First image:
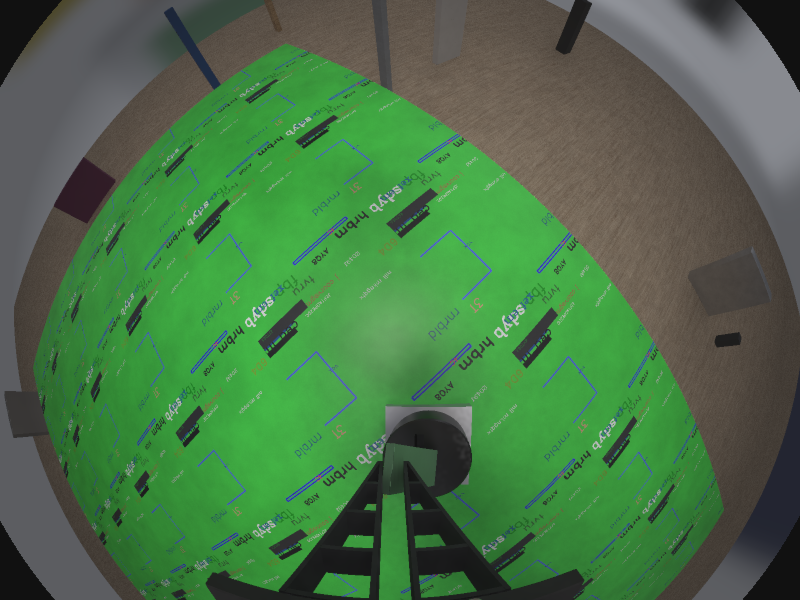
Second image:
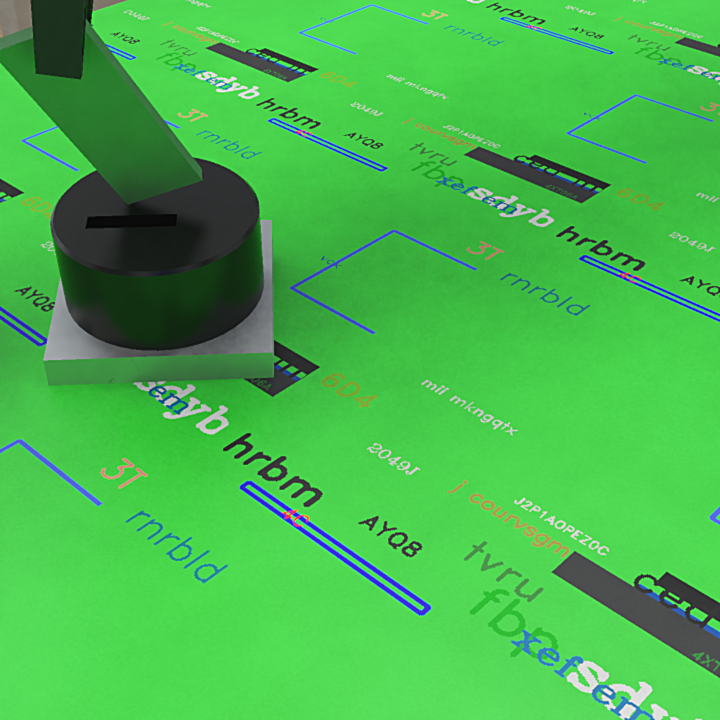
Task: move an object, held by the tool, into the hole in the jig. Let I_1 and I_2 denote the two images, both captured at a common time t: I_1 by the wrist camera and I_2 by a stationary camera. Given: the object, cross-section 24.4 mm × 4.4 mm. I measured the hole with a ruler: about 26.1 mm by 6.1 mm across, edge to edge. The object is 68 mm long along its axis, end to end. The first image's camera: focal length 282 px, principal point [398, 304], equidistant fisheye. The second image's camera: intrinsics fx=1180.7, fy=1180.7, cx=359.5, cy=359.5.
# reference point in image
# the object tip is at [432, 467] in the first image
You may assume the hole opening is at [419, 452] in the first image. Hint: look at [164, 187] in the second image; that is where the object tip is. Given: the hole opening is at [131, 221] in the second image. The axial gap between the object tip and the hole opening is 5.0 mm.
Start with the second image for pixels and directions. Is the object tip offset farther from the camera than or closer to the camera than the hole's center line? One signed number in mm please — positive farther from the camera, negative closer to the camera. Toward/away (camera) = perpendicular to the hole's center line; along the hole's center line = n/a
+8
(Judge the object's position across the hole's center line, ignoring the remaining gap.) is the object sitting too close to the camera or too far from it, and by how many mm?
too far from the camera, 8 mm
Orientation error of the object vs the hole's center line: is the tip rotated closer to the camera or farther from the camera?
farther
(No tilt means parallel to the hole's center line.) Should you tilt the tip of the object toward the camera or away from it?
toward
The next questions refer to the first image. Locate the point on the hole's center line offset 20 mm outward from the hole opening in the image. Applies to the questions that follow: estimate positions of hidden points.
[417, 462]
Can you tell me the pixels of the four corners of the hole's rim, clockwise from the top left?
[414, 434], [423, 434], [423, 469], [414, 469]
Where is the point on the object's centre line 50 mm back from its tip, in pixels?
[403, 468]
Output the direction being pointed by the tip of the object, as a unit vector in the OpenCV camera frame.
[0.40, 0.50, 0.77]
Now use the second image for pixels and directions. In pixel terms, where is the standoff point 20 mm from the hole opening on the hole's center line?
[122, 162]
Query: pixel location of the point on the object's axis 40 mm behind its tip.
[94, 102]
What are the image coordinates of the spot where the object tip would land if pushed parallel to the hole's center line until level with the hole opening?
[166, 201]
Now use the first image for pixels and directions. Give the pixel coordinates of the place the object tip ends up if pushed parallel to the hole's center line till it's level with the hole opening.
[432, 464]
